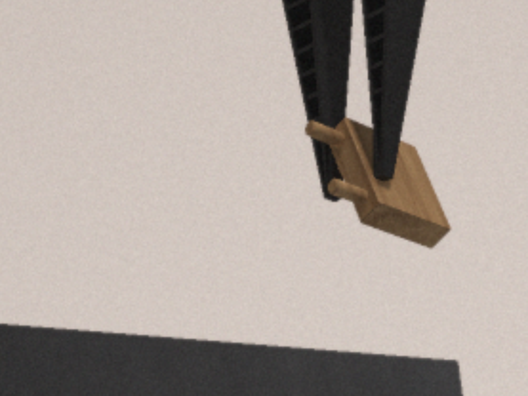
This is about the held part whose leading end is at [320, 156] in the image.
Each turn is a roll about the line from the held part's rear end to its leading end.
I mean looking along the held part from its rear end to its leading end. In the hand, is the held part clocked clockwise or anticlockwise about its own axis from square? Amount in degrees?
clockwise, 25.3 deg
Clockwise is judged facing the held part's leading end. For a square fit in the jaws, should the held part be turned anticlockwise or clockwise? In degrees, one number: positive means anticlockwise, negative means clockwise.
-25.3
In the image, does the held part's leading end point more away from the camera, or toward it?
toward
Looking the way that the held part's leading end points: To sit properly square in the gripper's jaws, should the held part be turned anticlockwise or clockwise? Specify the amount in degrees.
anticlockwise, 25.3 deg
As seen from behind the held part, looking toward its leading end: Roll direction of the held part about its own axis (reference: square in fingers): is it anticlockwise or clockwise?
clockwise
